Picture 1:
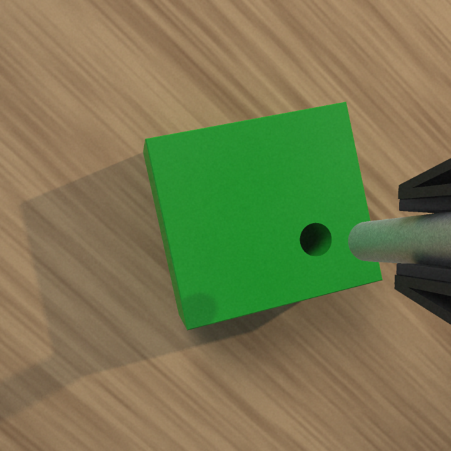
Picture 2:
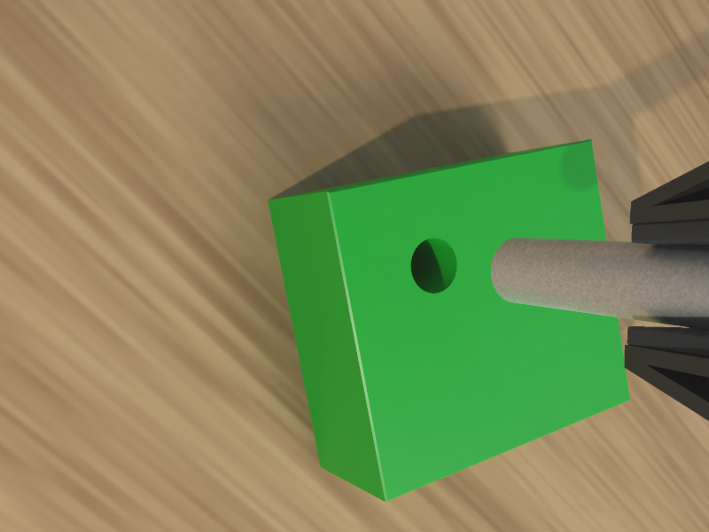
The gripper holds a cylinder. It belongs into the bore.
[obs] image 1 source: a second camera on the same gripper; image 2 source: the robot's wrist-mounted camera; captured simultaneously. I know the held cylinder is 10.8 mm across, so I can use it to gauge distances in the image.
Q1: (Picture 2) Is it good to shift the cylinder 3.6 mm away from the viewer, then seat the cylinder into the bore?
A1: Not yet. Tilt the cylinder's back end 2.3° toward the top of the picture and 2.3° toward the viewer, pivoting on its tip. Then make that move, and slide it straight in.
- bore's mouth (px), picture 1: (315, 239)
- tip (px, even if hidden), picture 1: (365, 241)
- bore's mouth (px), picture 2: (434, 265)
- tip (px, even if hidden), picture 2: (512, 269)
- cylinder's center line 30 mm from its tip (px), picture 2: (664, 283)
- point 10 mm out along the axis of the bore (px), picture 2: (464, 266)
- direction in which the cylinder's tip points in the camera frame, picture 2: [-0.51, -0.06, 0.86]
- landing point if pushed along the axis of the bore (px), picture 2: (419, 266)
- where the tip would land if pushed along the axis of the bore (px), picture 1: (326, 238)
